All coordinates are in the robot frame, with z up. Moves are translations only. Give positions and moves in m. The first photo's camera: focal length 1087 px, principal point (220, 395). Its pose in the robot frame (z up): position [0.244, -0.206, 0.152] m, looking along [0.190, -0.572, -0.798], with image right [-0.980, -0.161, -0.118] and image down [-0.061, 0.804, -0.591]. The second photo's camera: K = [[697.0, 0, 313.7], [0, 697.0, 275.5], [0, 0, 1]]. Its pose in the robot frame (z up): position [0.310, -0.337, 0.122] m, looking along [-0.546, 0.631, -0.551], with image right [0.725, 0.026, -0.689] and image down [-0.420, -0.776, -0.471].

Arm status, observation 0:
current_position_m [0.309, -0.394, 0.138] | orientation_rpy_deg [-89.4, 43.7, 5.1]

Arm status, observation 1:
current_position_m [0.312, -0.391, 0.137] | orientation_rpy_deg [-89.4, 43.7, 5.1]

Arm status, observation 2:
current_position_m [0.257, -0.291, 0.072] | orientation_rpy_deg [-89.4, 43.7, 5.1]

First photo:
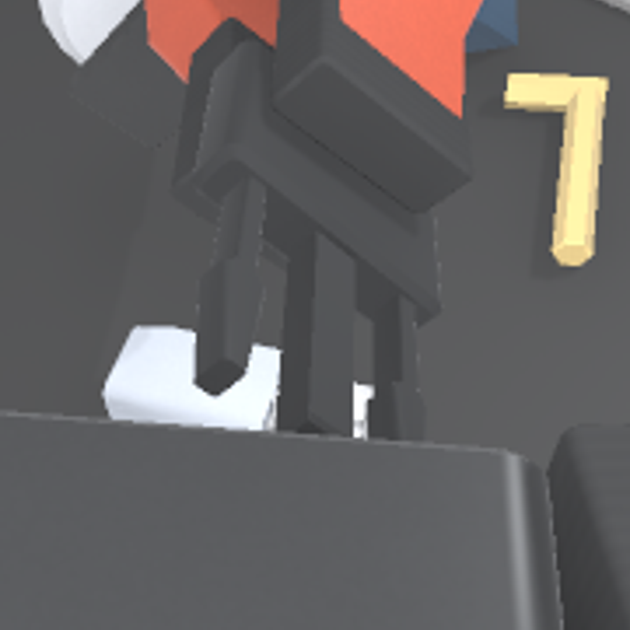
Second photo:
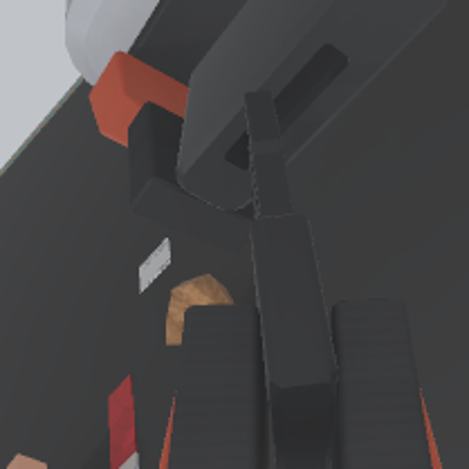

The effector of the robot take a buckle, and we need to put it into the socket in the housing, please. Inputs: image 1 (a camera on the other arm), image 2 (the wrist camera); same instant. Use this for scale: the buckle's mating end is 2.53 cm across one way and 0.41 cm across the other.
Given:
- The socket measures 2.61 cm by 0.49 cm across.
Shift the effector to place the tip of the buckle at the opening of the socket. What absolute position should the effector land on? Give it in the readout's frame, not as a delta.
[0.263, -0.287, 0.073]

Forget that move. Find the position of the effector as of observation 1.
[0.312, -0.391, 0.137]
